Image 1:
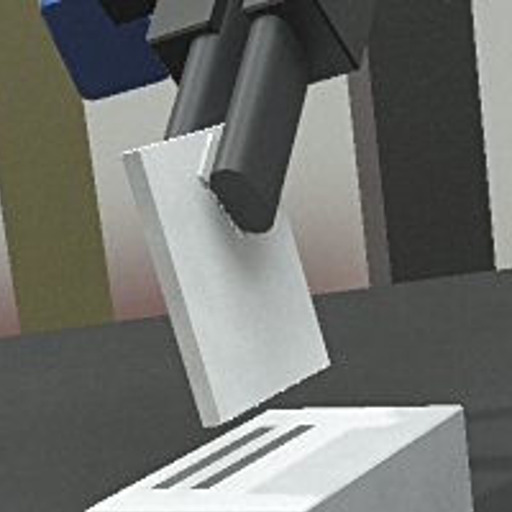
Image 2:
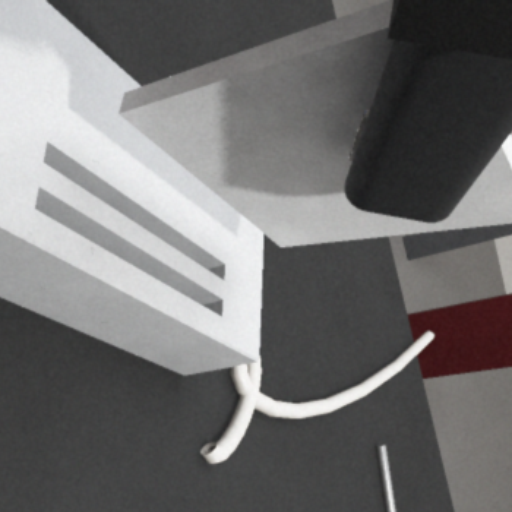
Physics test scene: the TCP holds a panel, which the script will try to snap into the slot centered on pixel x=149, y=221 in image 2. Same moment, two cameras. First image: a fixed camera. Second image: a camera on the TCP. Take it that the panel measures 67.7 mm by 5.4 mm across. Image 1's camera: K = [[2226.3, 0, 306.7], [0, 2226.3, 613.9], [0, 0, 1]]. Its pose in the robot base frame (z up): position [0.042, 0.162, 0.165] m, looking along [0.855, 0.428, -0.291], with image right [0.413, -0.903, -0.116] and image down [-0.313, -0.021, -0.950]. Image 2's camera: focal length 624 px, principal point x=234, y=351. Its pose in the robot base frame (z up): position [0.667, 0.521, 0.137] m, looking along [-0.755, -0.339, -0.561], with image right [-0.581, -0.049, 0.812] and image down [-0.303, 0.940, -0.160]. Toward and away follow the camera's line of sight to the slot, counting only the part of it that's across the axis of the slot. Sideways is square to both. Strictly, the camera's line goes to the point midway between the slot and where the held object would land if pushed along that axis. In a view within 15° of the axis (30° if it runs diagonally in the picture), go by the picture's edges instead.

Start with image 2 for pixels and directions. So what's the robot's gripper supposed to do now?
Swing the panel's tail end 8° toward the top of the picture and 7° away from the viewer, pivoting on its leading end. Shift the panel 3.4 mm toward the bottom of the picture and 9.2 mm toward the viewer. Then slide it straight in.
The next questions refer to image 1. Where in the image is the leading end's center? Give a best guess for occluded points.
x=270, y=395
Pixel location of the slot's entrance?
x=256, y=455
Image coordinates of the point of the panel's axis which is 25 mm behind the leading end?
x=243, y=304
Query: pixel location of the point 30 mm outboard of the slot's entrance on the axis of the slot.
x=242, y=346
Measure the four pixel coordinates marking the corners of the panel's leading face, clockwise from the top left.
x=203, y=428, x=313, y=369, x=330, y=365, x=221, y=424
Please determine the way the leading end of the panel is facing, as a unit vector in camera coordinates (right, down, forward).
[0.28, 0.94, 0.21]
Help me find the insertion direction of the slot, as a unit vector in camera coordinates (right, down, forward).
[0.12, 0.95, 0.29]
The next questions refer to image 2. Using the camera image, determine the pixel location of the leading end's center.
x=214, y=182
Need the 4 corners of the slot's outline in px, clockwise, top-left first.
x=47, y=140, x=225, y=264, x=224, y=281, x=43, y=162
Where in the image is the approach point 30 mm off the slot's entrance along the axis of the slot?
x=241, y=186
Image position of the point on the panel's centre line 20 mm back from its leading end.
x=278, y=169
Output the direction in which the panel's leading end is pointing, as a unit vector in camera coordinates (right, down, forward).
[-0.79, -0.01, 0.61]
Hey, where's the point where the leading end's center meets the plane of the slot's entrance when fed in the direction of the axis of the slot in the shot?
x=163, y=201
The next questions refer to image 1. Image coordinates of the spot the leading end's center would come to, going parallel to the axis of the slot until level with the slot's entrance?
x=277, y=459
